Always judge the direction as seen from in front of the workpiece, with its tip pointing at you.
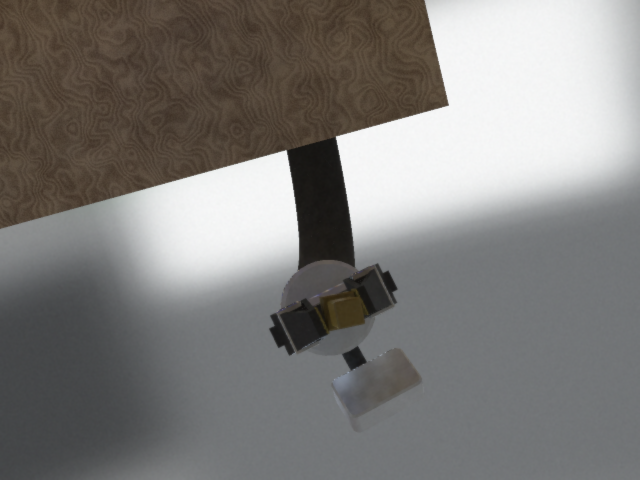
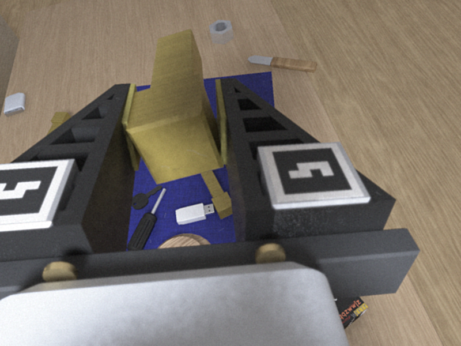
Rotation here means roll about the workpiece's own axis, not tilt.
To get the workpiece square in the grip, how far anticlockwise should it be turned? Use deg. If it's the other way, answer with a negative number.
14
